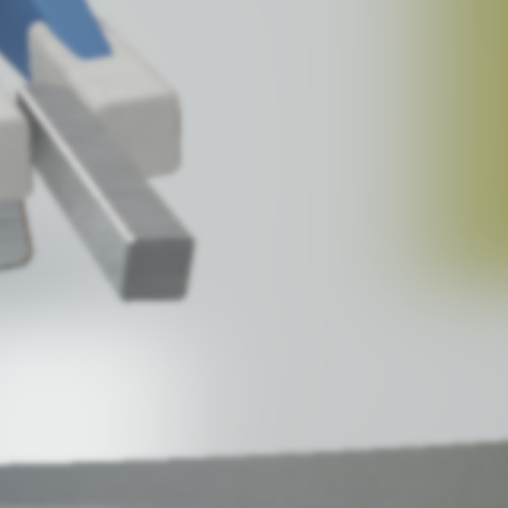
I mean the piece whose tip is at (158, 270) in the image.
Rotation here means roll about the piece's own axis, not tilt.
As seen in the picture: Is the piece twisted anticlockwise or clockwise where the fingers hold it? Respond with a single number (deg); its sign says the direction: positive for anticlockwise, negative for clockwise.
-11
